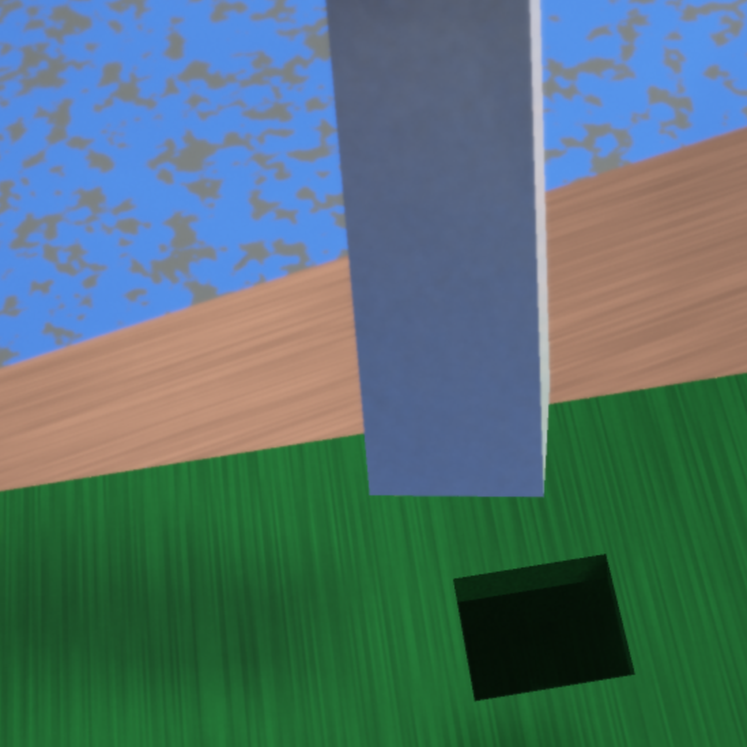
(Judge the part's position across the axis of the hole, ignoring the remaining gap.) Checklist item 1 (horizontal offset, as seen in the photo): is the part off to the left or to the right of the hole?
Left
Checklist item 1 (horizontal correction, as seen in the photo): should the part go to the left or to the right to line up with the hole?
Right
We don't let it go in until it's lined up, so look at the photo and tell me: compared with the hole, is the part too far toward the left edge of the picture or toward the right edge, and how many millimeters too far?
Toward the left edge, 6.2 mm
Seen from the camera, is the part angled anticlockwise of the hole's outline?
No
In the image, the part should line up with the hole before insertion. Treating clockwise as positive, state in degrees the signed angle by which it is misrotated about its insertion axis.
+11°
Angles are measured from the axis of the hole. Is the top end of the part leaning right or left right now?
Right
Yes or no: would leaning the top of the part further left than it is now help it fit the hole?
yes
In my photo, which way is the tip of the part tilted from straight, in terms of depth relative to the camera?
Toward the camera
